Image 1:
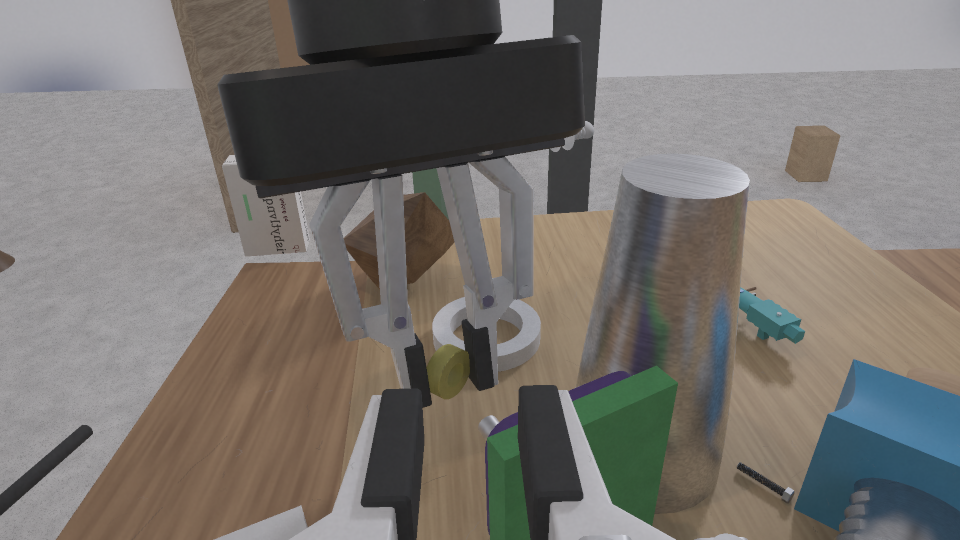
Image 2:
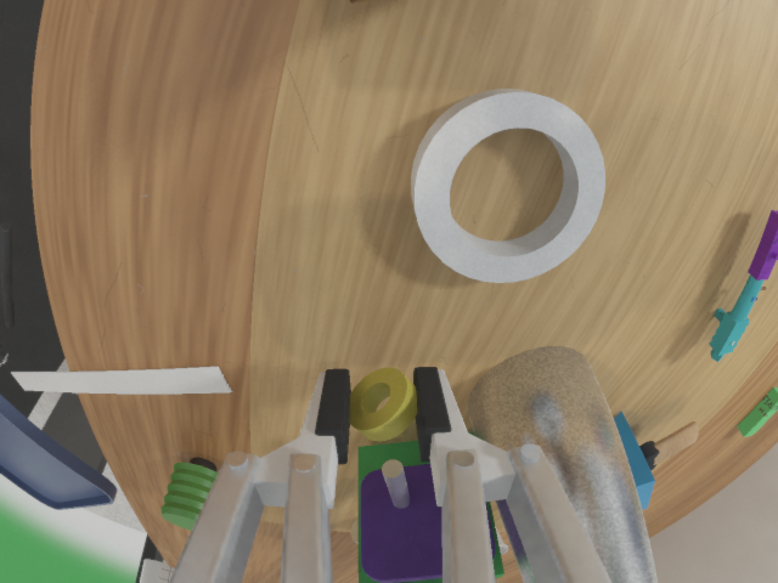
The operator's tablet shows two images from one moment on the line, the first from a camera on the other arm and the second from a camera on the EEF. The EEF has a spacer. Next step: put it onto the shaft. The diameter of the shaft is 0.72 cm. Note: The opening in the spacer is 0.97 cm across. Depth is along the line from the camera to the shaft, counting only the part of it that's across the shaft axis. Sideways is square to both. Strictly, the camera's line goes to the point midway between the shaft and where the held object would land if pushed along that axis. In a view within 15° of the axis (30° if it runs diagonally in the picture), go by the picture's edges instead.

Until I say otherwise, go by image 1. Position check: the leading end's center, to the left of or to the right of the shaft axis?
Right
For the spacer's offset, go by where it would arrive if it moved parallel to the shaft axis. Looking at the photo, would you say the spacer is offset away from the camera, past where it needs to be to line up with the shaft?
Yes
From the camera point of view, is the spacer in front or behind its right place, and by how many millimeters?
Behind, 4 mm
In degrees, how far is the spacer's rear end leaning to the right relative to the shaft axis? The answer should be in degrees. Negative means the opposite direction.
-22
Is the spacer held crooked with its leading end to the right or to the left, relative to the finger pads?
Right
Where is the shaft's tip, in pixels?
[487, 424]
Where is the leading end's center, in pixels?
[455, 375]
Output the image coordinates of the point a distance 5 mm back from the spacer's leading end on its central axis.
[445, 370]
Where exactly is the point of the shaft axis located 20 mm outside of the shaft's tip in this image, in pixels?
[460, 389]
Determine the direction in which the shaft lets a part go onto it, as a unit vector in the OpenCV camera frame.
[0.48, 0.43, -0.76]
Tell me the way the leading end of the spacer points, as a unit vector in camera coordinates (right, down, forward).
[0.80, 0.28, -0.53]
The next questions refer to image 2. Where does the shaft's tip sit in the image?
[392, 468]
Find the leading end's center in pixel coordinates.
[389, 410]
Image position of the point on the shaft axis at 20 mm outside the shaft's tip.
[383, 438]
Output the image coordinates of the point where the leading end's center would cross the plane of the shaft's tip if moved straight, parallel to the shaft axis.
[401, 461]
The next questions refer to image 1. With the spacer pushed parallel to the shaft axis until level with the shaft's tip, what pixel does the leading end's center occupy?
[495, 426]
